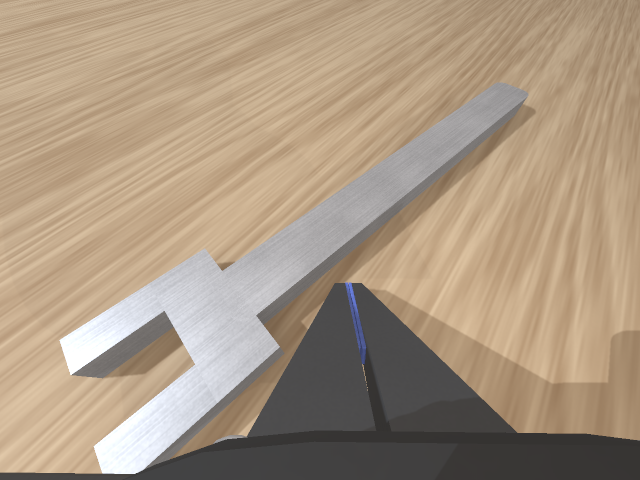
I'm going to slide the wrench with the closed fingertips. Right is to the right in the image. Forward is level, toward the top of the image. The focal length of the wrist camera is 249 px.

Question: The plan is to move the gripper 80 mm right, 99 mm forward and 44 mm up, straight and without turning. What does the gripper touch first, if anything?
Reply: Nothing

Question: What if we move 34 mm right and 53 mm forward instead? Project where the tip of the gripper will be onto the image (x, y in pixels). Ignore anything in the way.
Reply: (411, 183)

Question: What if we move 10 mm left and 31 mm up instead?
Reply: (320, 244)

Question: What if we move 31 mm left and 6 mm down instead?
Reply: (266, 294)

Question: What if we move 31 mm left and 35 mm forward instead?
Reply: (271, 212)

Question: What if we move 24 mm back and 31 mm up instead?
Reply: (369, 341)
